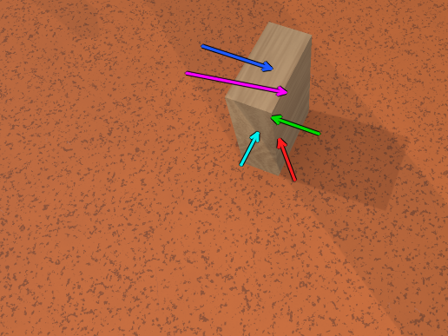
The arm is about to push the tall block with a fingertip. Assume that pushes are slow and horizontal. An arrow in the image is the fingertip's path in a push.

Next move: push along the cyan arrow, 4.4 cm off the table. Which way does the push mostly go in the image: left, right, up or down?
up

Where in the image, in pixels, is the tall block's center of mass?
(274, 105)

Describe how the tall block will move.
It slides along with almost no turn.
